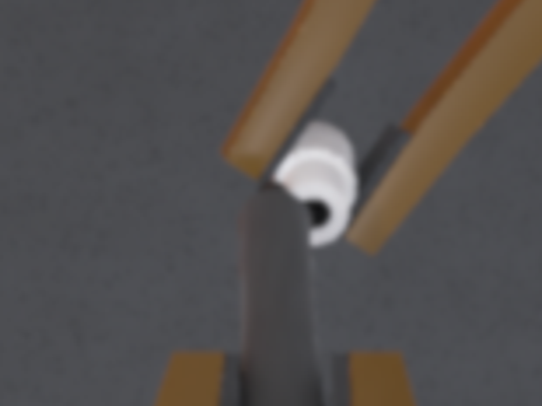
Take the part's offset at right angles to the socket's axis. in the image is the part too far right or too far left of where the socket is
too far left

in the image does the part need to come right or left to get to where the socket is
right

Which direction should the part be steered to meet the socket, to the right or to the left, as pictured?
It should be steered to the right.

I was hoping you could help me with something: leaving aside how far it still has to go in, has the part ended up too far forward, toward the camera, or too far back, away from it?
forward

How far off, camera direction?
3.4 mm too close to the camera.

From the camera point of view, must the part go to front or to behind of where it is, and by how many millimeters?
To behind, 3.4 mm

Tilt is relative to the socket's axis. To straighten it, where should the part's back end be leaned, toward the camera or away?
It should be leaned toward the camera.

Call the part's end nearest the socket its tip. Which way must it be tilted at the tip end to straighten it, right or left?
right

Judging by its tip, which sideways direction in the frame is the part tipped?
Left
